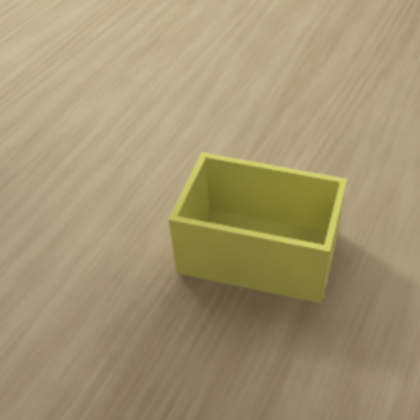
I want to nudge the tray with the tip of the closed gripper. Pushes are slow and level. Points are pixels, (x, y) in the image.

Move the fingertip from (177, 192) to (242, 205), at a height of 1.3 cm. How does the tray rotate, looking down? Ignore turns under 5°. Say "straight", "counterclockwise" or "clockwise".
clockwise
